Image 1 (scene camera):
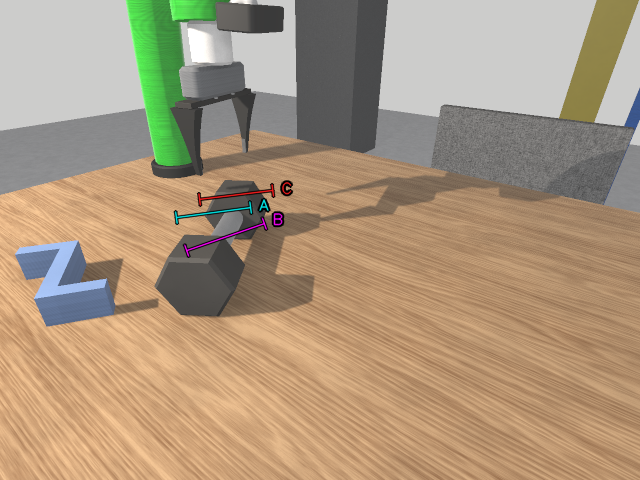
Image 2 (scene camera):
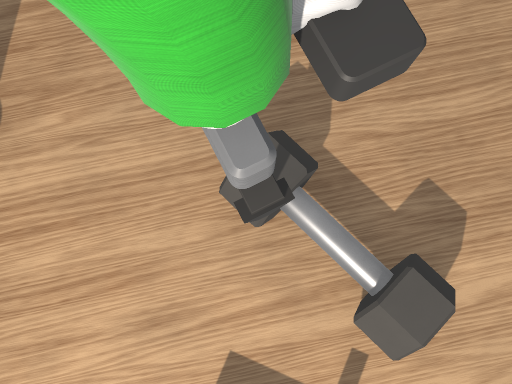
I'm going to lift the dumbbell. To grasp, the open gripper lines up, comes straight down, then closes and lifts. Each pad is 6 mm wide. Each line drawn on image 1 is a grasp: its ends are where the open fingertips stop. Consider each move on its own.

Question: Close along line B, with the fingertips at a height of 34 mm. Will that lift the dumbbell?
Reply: No

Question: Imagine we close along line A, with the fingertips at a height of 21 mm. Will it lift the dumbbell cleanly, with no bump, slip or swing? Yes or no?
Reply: No
